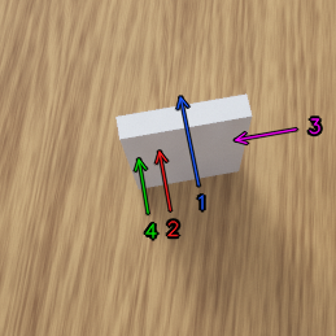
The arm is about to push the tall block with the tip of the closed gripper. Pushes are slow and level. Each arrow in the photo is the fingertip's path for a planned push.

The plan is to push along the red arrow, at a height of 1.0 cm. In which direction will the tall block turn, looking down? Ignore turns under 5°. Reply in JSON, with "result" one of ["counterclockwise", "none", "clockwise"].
{"result": "clockwise"}
